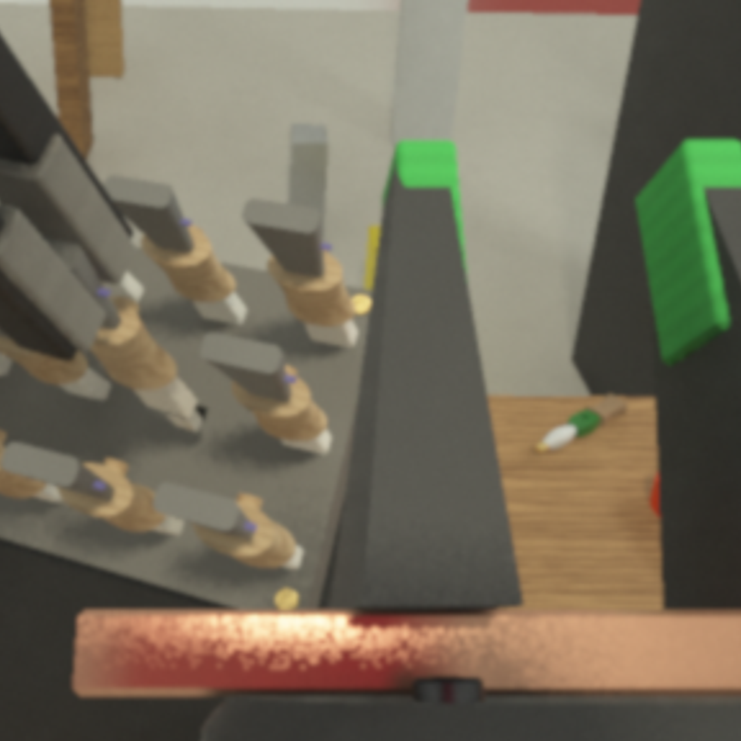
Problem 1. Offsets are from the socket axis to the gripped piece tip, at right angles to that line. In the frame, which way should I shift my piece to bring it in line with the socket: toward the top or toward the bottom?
top
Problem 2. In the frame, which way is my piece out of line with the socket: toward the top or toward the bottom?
bottom
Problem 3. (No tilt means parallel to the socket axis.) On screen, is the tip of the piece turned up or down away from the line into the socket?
down
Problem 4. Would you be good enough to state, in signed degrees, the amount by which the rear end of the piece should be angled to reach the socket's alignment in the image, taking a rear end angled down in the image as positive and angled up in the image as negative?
+6°
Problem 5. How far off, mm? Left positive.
-3.0 mm
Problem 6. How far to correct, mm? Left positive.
3.0 mm
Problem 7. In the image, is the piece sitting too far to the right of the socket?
Yes
